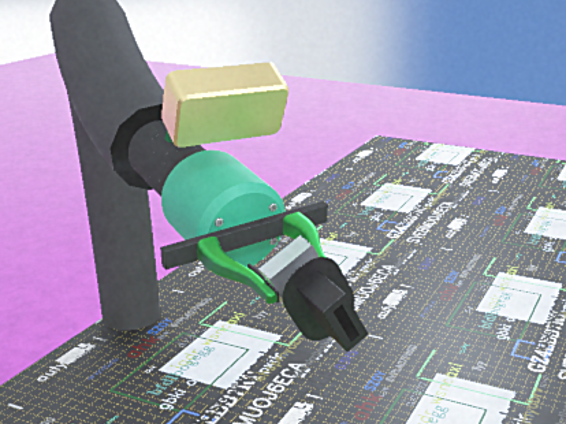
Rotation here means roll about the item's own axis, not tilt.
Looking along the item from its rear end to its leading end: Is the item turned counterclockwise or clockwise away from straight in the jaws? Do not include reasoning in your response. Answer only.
clockwise
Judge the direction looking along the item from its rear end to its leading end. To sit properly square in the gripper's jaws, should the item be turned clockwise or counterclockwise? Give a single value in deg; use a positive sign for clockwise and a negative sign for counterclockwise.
-27
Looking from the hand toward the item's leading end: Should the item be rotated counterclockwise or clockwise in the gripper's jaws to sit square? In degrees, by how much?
counterclockwise, 27°
